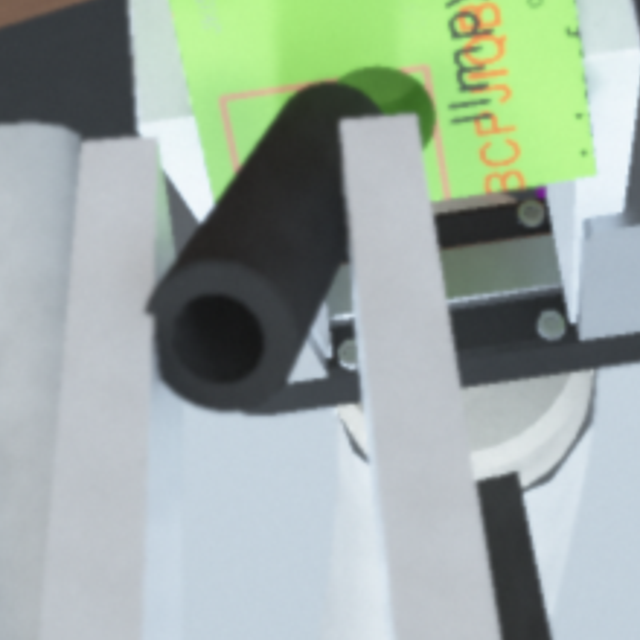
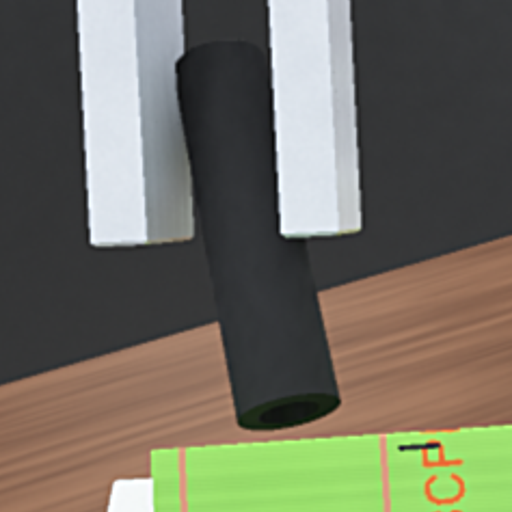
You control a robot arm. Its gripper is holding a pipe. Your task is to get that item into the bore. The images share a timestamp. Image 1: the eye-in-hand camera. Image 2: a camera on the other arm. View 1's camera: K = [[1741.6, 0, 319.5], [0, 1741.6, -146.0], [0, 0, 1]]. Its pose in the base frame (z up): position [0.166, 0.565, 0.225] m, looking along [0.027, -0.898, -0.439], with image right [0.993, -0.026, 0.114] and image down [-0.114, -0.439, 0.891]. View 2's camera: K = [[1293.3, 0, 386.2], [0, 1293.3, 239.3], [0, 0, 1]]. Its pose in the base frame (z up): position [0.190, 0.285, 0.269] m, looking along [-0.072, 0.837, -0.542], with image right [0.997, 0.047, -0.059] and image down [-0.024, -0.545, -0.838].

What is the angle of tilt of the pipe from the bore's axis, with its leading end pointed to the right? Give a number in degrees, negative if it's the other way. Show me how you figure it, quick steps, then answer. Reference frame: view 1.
Leading end at (332, 139)
30 mm back along its center line: (267, 251)
If it were straight, that would be at (337, 320)
The difference has a component of 65.4 px to the left
At about 11.97 px/mm, that's 65.4 / 11.97 = 5.5 mm
Its back end leans asin(5.5 / 30) = 11° that way, so its leading end points to the right
=> 11
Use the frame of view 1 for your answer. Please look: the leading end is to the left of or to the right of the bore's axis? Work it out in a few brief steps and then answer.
Leading end at (332, 139), bore at (376, 119)
Gap along the axis ≈ 3.5 mm
Pushed straight in, it lands at (331, 121)
Its miss has a component of 44.9 px to the left
Scale that way ≈ 9.82 px/mm
Offset = 44.9 / 9.82 = 4.6 mm
=> left
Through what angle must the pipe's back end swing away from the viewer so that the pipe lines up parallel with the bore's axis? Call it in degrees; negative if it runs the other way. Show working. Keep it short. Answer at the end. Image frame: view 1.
Leading end at (332, 139)
30 mm back along its center line: (267, 251)
If it were straight, that would be at (337, 320)
The difference has a component of 63.6 px toward the viewer
At about 10.16 px/mm, that's 63.6 / 10.16 = 6.3 mm
Its back end leans asin(6.3 / 30) = 12° that way, so its leading end points away from the viewer
=> 12
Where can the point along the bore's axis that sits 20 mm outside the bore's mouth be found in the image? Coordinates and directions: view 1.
(384, 228)
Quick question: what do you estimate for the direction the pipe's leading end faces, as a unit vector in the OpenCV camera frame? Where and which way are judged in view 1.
[0.18, -0.15, 0.97]
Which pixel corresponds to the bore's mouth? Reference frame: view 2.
(331, 441)
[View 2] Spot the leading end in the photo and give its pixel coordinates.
(289, 412)
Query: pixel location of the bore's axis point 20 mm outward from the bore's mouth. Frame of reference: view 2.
(320, 265)
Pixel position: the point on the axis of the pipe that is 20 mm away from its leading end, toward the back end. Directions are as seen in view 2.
(257, 254)
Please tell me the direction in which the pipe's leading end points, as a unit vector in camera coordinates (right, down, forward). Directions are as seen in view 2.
[0.22, 0.89, -0.40]
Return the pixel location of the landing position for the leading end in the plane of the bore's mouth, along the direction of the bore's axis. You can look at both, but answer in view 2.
(291, 444)
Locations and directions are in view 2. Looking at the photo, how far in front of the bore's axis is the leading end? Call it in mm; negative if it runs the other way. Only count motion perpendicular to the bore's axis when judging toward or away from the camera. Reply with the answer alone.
-0.8
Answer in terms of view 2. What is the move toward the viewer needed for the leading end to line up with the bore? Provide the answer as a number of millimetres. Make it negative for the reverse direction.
0.8
